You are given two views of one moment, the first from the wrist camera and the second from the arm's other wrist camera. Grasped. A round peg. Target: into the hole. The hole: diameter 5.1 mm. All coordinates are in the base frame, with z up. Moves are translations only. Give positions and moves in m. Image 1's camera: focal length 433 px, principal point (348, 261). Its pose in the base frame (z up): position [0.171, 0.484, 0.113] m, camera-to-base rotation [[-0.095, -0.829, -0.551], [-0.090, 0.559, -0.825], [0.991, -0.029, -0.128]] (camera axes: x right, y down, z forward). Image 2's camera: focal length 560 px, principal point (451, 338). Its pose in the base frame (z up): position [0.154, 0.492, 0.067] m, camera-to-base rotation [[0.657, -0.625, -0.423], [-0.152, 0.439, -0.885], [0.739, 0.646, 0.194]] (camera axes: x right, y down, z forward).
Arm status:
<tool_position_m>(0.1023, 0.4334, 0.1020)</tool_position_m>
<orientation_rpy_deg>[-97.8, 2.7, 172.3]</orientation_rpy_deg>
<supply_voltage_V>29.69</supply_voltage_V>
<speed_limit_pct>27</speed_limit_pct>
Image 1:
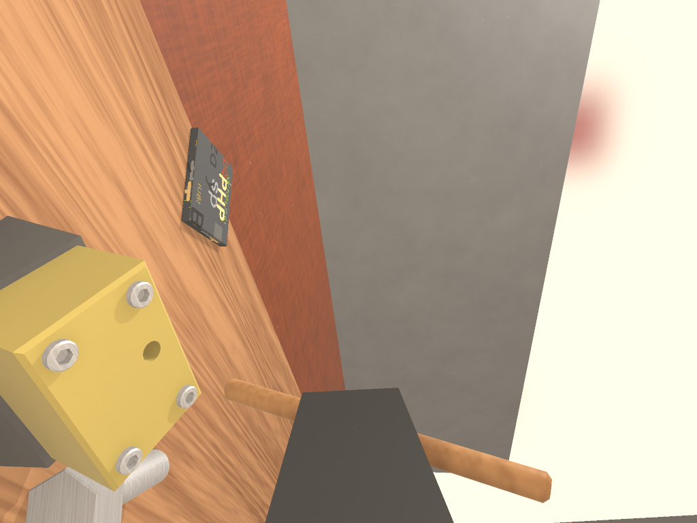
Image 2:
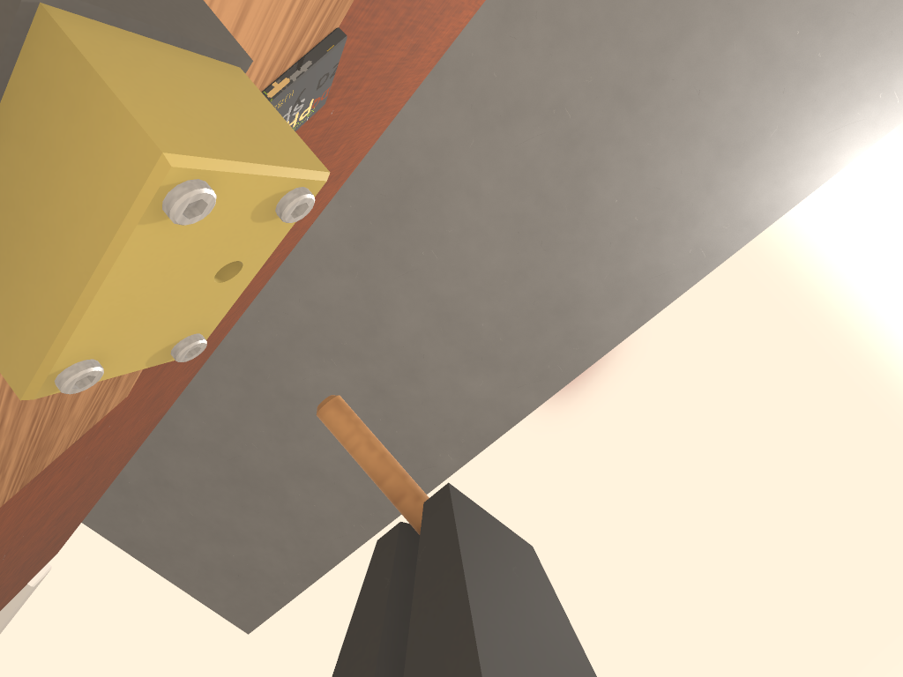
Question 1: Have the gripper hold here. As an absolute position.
(0.1023, 0.4334, 0.1020)

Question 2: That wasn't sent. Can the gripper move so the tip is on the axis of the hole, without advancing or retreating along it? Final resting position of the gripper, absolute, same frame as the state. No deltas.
(0.1007, 0.4301, 0.1032)
